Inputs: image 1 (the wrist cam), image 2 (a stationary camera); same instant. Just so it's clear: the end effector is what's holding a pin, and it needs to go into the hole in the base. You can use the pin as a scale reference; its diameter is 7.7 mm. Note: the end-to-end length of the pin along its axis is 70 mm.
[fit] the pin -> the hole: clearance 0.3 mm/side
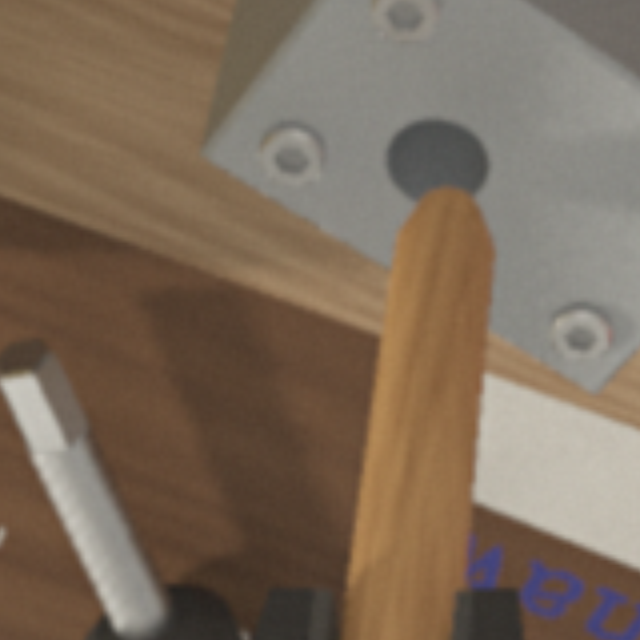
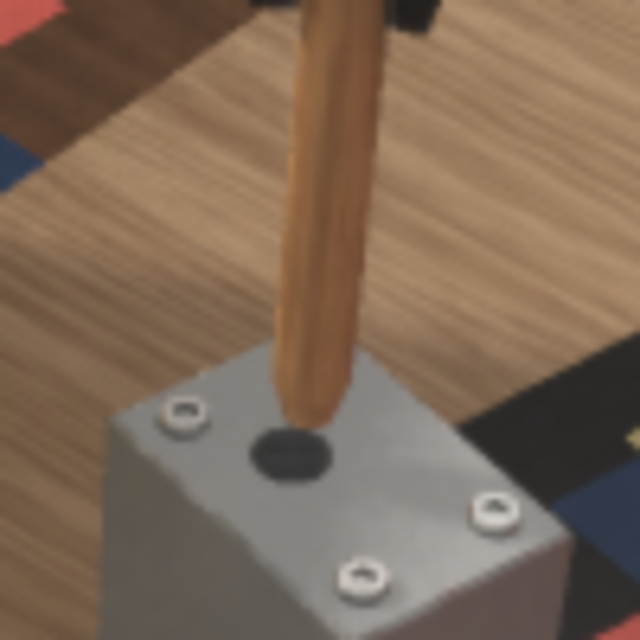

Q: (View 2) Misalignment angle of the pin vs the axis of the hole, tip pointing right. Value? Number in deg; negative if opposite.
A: 0
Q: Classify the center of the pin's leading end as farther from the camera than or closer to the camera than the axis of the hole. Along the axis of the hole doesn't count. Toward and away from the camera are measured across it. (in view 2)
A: Closer
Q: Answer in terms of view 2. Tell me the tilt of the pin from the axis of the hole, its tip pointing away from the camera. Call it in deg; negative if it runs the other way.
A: 0
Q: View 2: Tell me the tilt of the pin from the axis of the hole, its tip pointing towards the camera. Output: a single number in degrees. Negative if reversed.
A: 0
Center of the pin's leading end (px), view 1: (449, 215)
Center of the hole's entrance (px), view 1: (437, 163)
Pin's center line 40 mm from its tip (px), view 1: (409, 565)
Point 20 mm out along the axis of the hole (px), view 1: (418, 318)
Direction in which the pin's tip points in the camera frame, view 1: [0.00, -0.72, 0.69]
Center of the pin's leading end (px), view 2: (308, 411)
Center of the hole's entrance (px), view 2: (291, 455)
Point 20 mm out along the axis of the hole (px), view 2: (306, 295)
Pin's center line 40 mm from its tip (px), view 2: (340, 67)
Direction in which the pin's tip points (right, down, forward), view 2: [0.02, 0.61, 0.79]
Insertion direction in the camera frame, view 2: [0.02, 0.61, 0.79]
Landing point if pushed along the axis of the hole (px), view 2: (303, 461)
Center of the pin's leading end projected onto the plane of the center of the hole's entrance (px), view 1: (454, 168)
